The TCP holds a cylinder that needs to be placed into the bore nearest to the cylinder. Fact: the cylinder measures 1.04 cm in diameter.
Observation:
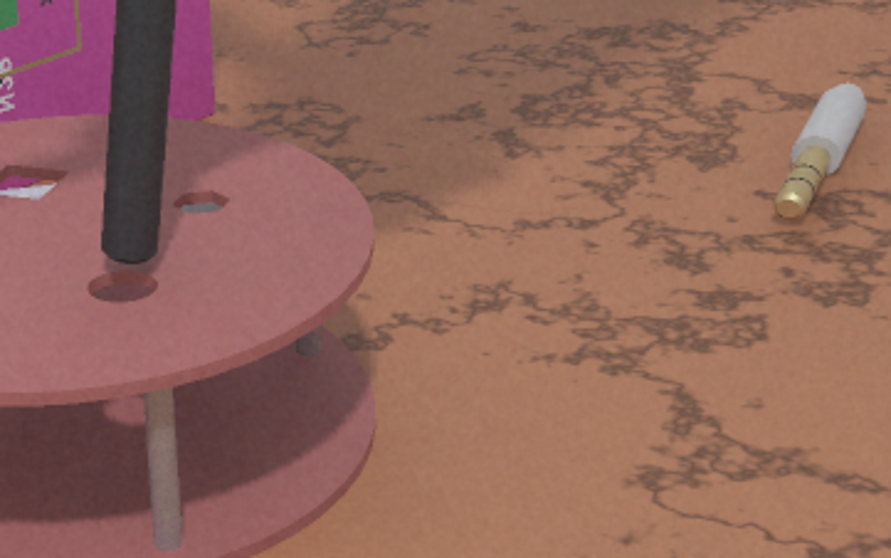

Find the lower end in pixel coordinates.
(128, 256)

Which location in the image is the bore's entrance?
(122, 286)

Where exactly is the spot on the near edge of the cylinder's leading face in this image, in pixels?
(129, 264)

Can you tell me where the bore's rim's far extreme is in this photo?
(121, 270)

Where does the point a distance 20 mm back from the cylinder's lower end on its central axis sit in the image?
(135, 154)

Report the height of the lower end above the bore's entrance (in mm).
3

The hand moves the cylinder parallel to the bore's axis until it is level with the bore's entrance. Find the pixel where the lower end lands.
(129, 272)

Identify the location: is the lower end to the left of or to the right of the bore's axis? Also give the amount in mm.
2 mm right

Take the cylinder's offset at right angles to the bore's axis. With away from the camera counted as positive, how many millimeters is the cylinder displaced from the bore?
5 mm

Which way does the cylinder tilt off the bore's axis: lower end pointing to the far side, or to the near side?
Near side

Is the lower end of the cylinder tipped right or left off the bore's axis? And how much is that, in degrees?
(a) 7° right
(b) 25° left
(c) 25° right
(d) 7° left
d

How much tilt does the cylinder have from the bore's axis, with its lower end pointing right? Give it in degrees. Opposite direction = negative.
-7
